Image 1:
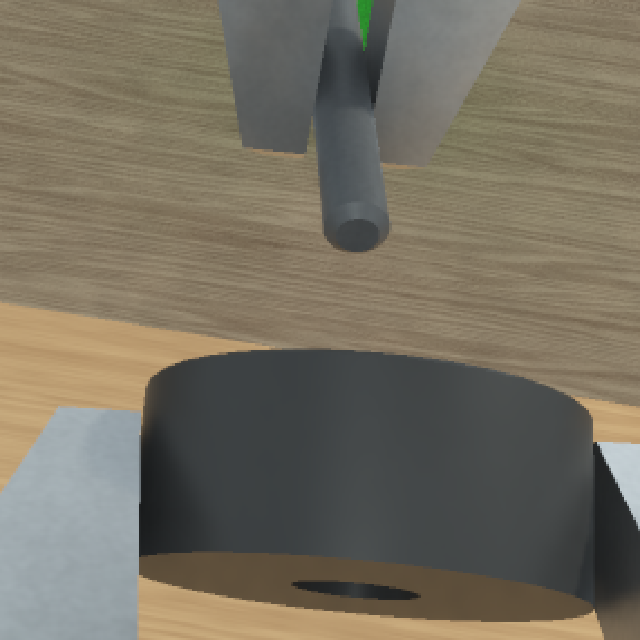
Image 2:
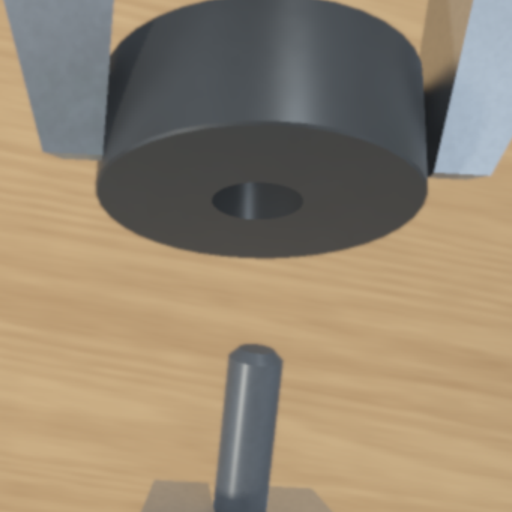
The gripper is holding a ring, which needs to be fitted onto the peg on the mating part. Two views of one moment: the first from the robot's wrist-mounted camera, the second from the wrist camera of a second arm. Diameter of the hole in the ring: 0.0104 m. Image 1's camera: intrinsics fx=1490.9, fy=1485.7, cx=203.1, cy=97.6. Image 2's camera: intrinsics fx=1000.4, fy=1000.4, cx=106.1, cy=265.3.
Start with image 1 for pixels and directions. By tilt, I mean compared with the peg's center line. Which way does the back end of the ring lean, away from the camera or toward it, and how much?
Away from the camera, 30 degrees.
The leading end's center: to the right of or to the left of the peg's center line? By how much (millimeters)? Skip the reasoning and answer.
1 mm left
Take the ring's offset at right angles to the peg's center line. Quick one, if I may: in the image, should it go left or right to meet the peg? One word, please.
right
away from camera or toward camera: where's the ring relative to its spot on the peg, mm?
away from camera, 6 mm
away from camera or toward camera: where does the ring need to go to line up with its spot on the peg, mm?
toward camera, 6 mm
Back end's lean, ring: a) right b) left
b
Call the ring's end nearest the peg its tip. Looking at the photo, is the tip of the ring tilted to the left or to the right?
To the right.
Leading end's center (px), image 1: (365, 407)
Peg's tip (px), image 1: (357, 235)
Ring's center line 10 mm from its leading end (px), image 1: (358, 528)
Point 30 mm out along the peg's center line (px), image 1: (389, 492)
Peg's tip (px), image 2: (256, 348)
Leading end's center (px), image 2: (257, 201)
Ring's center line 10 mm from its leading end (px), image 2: (258, 124)
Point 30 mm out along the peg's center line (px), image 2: (286, 77)
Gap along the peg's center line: 16 mm
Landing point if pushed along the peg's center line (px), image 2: (243, 334)
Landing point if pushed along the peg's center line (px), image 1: (351, 283)
